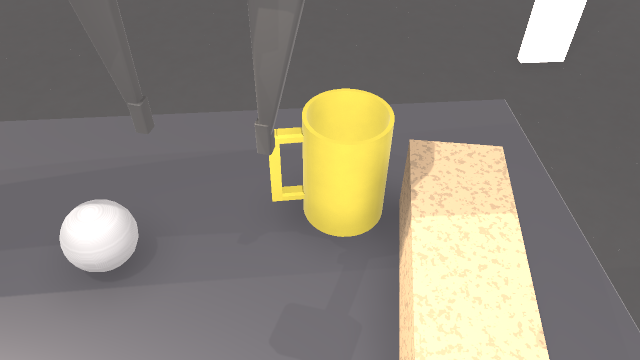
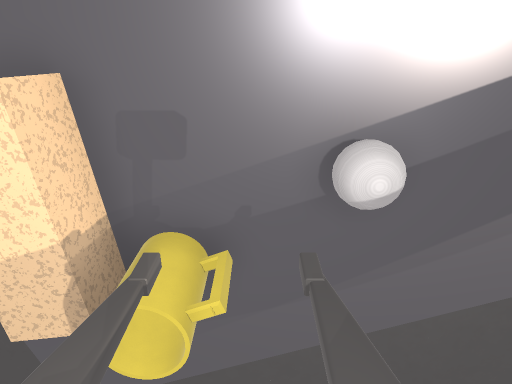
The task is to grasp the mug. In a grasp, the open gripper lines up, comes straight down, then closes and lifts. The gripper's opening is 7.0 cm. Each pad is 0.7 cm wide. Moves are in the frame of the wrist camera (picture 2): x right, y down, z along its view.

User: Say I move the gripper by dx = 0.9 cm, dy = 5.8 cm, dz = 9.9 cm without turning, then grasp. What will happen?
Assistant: A finger hits the mug on the way in.

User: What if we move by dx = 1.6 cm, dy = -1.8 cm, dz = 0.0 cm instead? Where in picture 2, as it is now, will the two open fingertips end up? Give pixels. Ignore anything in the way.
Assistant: (193, 225) and (330, 224)

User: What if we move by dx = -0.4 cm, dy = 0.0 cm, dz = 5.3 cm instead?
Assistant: (177, 244) and (282, 244)

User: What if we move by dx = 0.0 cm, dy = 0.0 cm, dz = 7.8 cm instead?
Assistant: (191, 238) and (285, 238)

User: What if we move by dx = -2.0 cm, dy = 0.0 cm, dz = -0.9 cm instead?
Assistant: (114, 263) and (259, 263)

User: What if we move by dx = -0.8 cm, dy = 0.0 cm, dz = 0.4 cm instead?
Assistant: (148, 258) and (283, 258)

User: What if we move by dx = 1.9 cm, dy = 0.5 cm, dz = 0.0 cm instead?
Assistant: (197, 269) and (335, 269)

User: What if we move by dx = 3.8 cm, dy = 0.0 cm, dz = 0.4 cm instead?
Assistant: (236, 258) and (371, 258)

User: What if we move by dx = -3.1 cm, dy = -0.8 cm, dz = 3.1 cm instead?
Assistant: (124, 236) and (240, 236)
